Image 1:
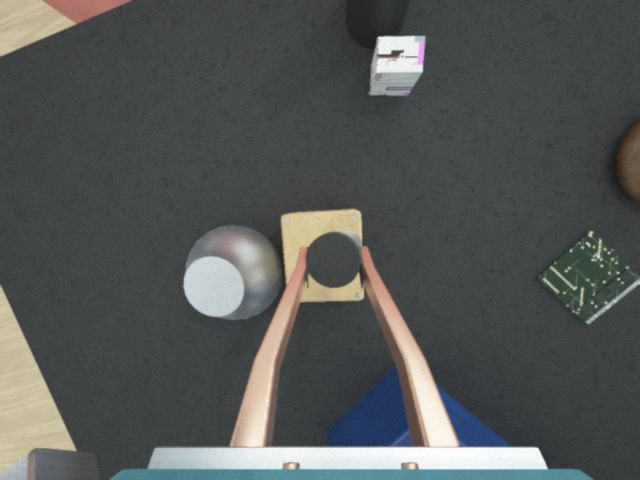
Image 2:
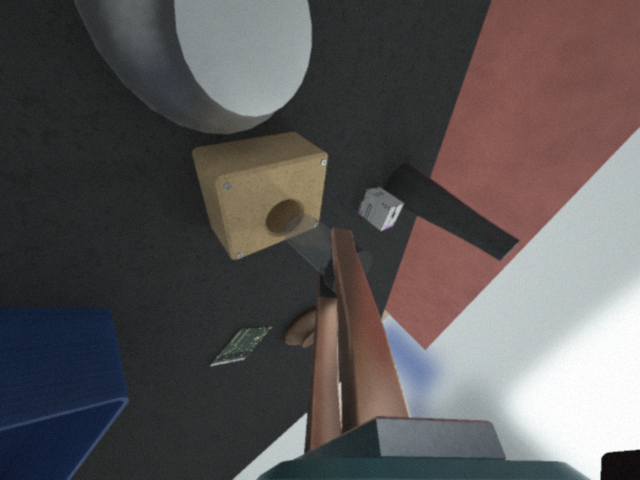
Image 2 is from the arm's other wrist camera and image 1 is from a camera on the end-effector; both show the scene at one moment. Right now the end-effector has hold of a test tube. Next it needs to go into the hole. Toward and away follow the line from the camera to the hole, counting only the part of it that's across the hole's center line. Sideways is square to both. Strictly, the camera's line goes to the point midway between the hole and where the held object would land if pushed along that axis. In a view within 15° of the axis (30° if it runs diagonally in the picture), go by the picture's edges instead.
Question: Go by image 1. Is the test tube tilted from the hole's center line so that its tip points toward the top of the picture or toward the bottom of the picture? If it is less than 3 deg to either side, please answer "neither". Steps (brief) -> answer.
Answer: Tip at (344, 243)
50 mm back along its center line: (334, 258)
If it were straight, that would be at (346, 258)
The difference has a component of 0.4 px toward the bottom of the picture
At about 1.65 px/mm, that's 0.4 / 1.65 = 0.2 mm
Its tail end leans asin(0.2 / 50) = 0° that way
Final answer: neither
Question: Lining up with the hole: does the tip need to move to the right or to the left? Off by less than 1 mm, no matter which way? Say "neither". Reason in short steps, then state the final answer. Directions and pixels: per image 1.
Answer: Tip at (344, 243), hole at (334, 253)
Gap along the axis ≈ 5.8 mm
Pushed straight in, it lands at (344, 242)
Its miss has a component of 10.3 px to the right
Scale that way ≈ 1.23 px/mm
Offset = 10.3 / 1.23 = 8.4 mm
Final answer: left
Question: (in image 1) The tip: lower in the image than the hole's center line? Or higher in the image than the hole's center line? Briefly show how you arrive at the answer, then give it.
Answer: Tip at (344, 243), hole at (334, 253)
Gap along the axis ≈ 5.8 mm
Pushed straight in, it lands at (344, 242)
Its miss has a component of 10.7 px toward the top of the picture
Scale that way ≈ 1.2 px/mm
Offset = 10.7 / 1.2 = 8.9 mm
Final answer: higher
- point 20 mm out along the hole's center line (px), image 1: (333, 258)
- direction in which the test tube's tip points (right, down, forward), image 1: [0.22, -0.15, 0.96]
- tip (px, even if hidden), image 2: (299, 228)
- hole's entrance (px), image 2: (285, 218)
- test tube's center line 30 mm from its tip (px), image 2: (324, 249)
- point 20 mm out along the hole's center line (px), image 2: (300, 234)
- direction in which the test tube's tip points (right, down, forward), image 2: [-0.61, -0.49, 0.62]
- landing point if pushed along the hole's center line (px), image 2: (294, 224)
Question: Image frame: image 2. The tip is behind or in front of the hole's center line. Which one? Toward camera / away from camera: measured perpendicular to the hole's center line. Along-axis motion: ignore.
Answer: behind
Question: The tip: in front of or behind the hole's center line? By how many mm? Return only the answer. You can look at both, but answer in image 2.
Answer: behind, 12.1 mm
